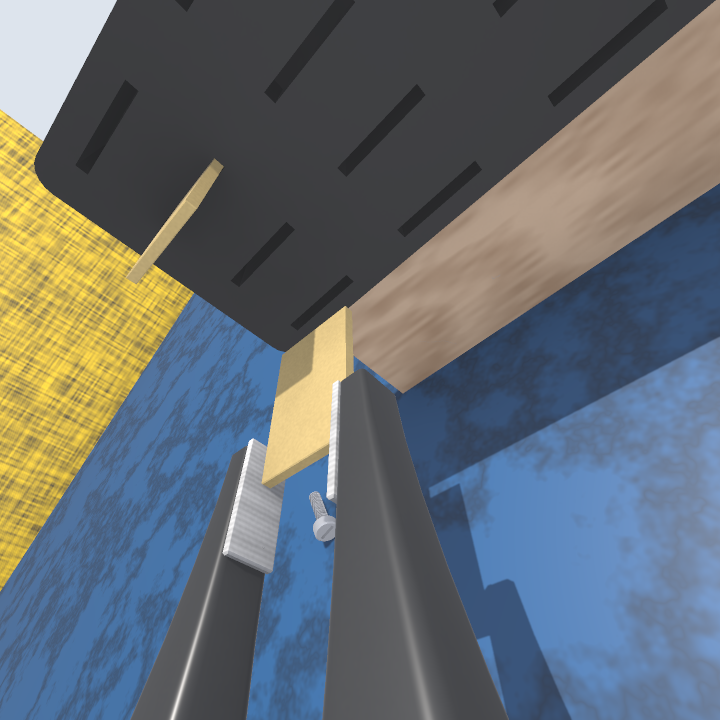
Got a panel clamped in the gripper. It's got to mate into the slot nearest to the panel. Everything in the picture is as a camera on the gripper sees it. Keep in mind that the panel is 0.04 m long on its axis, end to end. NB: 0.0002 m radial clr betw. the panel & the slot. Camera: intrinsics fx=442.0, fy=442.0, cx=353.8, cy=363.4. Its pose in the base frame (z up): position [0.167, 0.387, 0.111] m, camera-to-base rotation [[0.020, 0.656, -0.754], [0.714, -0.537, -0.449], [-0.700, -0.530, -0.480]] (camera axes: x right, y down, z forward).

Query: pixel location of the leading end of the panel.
[315, 333]

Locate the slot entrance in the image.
[320, 304]

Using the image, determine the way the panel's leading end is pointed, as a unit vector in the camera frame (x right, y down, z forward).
[-0.02, -0.66, 0.75]

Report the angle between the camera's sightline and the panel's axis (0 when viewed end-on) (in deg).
37

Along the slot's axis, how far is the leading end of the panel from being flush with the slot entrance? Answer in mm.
14.8 mm

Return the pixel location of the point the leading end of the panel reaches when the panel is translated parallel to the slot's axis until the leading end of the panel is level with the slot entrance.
[318, 302]

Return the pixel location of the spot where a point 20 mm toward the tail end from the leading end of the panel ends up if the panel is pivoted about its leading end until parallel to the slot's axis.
[311, 387]

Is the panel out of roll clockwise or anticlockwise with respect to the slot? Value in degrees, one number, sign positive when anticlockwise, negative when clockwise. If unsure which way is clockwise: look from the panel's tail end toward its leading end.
-2

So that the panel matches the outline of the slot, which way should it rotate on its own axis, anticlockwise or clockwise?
Anticlockwise

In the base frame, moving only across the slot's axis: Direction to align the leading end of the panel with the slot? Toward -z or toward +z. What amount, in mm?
1.0 mm -z

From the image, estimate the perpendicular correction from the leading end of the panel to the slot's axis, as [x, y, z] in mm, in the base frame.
[0.0, 0.0, -1.0]

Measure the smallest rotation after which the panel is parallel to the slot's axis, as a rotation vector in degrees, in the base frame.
[0, 0, 0]

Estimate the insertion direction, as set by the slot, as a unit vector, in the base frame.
[-1.00, 0.00, 0.00]

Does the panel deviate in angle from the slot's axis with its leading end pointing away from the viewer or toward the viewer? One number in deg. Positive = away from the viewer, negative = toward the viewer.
0
